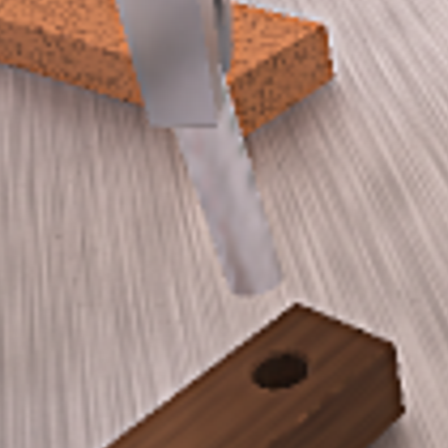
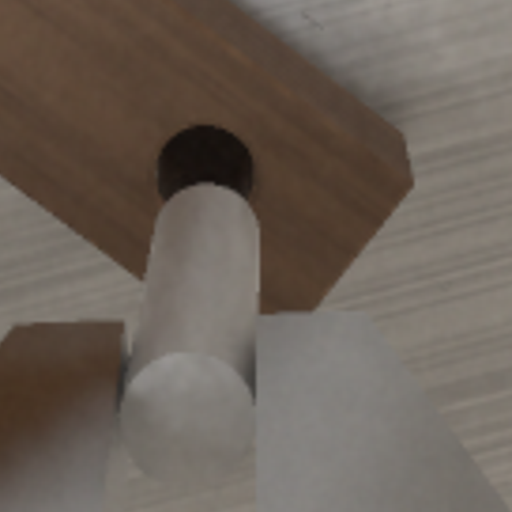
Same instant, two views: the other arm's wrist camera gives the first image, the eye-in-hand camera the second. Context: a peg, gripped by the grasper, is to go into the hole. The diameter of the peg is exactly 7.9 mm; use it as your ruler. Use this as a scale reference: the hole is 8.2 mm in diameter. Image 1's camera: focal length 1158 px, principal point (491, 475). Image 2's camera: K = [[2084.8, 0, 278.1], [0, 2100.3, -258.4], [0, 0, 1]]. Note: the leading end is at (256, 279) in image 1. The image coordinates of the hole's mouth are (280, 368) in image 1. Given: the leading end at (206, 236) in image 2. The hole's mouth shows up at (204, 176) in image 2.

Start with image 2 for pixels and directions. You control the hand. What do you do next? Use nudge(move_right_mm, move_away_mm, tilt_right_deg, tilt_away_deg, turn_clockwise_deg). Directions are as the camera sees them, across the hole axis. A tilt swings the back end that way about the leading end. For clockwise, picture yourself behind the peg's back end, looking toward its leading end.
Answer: nudge(-0.5, 0.5, 0, 4, 0)

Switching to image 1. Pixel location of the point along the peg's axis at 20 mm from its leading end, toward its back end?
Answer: (214, 150)

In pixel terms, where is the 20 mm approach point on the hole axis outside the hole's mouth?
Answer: (252, 255)

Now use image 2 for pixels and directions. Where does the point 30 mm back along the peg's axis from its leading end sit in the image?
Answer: (192, 379)

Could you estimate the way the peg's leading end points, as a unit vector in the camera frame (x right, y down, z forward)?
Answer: [-0.01, -0.05, 1.00]

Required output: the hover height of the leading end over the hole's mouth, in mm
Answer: 16 mm

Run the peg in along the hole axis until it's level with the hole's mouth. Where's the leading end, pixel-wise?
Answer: (211, 170)

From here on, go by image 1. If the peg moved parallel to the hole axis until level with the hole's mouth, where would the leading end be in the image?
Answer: (277, 366)
